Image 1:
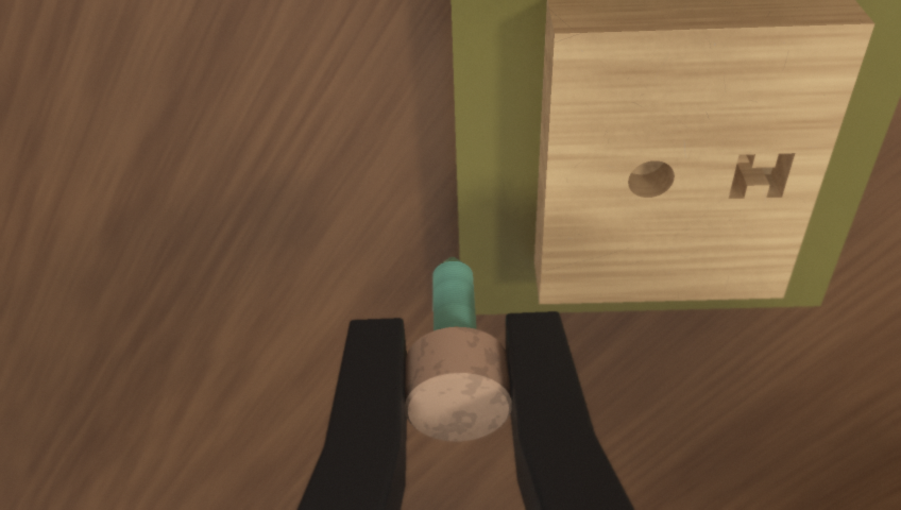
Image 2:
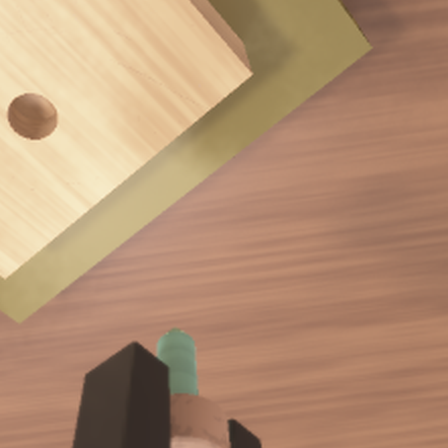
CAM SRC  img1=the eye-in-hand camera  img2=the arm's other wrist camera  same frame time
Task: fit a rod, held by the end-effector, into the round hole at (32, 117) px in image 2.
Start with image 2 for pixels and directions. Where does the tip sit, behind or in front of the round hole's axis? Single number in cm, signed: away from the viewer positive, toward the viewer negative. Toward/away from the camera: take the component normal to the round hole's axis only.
2.94

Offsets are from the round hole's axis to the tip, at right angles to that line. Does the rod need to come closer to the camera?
Yes.

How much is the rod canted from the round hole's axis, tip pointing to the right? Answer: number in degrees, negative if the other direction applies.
1.4

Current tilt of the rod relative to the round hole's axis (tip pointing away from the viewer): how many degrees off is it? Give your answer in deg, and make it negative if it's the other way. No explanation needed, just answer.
0.4

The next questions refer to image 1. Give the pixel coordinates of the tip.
(452, 260)

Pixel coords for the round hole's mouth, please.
(651, 179)

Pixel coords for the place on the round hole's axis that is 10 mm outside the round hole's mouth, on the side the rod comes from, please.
(660, 210)

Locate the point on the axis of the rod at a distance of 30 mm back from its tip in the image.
(457, 392)

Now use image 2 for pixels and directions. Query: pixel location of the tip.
(175, 330)

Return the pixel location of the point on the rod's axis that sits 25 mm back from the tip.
(179, 431)

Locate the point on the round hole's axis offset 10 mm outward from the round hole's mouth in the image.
(27, 143)

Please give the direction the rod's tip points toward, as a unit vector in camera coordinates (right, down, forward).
[-0.03, -0.66, 0.75]

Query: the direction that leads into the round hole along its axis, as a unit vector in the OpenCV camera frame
[-0.05, -0.67, 0.74]

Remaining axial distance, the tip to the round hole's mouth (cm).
2.49 cm

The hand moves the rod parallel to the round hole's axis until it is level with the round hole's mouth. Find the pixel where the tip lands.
(169, 252)

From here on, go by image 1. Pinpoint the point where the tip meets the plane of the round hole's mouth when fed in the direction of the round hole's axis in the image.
(451, 176)

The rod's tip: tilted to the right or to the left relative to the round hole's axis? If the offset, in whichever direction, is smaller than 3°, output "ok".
ok
